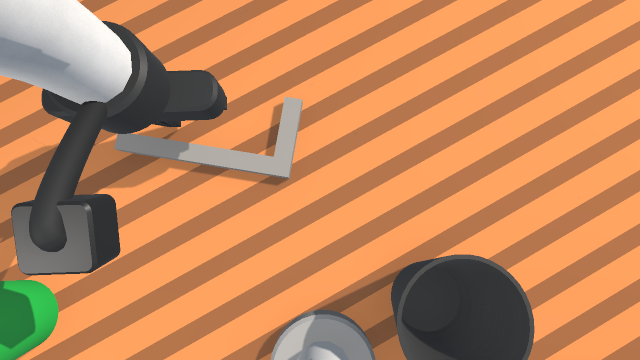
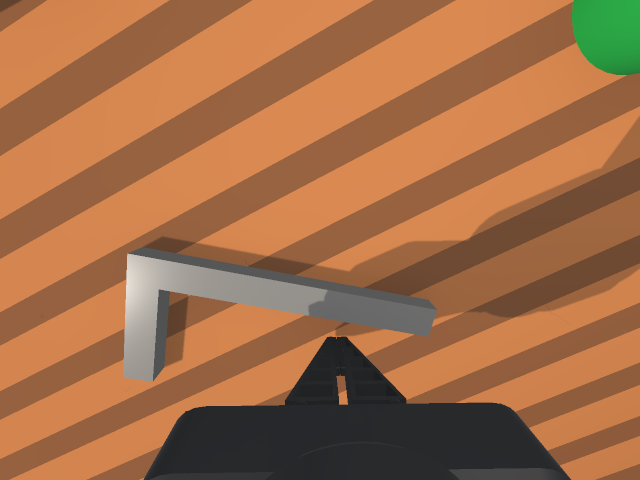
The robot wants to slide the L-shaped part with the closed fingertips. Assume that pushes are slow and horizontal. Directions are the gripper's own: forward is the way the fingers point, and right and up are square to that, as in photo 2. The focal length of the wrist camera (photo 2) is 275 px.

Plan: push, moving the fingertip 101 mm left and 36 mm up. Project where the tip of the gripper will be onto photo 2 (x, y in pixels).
(151, 284)

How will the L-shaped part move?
It slides along with almost no turn.

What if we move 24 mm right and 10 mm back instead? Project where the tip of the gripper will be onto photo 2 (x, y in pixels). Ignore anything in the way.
(382, 351)

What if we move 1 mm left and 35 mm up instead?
(334, 284)
